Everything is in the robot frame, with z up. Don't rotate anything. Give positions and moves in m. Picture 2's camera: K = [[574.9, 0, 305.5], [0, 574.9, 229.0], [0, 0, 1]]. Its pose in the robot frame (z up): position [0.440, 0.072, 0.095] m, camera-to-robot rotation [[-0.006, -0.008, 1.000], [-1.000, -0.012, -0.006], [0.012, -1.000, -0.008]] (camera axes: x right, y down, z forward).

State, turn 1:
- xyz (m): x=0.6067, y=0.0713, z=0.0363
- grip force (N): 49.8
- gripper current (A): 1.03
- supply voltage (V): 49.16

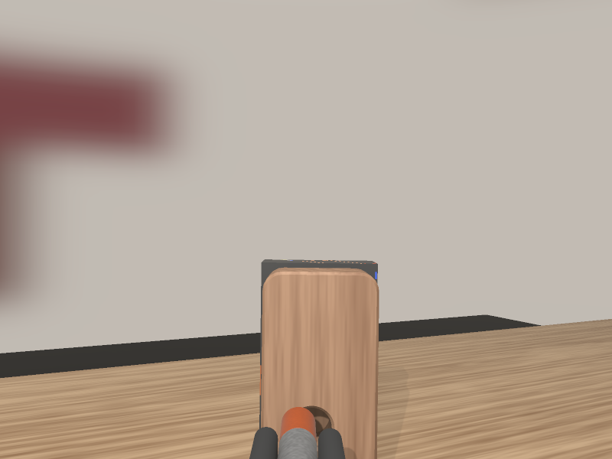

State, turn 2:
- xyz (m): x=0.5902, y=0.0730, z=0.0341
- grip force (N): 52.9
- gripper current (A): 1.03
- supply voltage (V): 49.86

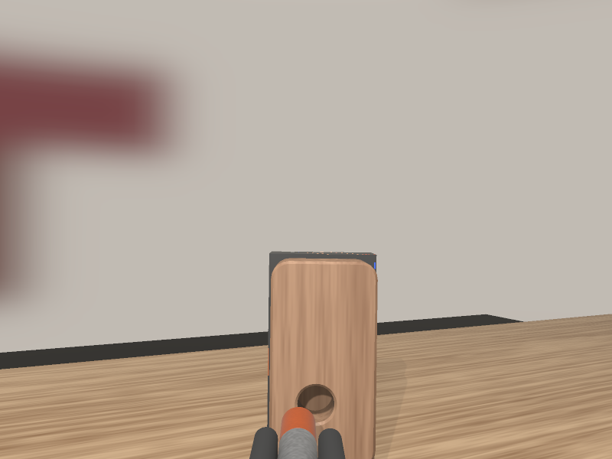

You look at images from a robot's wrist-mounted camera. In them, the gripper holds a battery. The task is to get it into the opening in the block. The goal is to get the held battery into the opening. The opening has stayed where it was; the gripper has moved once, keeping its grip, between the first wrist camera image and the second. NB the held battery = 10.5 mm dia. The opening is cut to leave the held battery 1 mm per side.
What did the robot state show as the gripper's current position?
x=0.5902, y=0.0730, z=0.0341

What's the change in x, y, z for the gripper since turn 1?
x=-0.0165, y=0.0017, z=-0.0022

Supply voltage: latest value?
49.86 V
